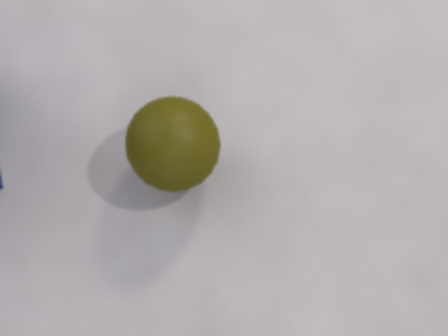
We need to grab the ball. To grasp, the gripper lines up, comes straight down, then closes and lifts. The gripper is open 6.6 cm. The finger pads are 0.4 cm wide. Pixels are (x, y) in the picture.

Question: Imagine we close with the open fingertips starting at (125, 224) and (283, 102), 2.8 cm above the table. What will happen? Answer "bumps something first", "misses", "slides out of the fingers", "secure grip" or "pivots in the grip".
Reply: misses
